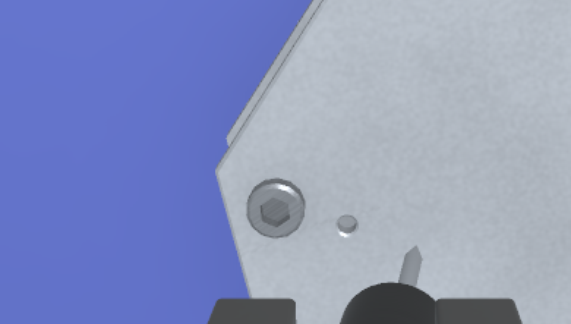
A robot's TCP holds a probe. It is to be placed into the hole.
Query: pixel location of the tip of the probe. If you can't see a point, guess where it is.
(416, 246)
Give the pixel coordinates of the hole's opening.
(346, 225)
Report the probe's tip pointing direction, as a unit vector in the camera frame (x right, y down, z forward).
[0.13, -0.24, 0.96]
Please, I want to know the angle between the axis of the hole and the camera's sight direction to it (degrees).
24°
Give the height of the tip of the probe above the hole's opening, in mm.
11 mm
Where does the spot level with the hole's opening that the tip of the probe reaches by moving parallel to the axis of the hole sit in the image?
(413, 207)
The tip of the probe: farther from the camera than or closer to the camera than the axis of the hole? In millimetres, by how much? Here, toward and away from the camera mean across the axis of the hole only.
closer, 2 mm
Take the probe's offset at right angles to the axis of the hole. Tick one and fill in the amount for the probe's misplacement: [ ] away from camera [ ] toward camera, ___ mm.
Toward camera, 2 mm
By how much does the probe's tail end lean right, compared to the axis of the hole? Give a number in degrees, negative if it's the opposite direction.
-8
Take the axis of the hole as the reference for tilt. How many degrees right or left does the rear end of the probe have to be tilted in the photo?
8° right.
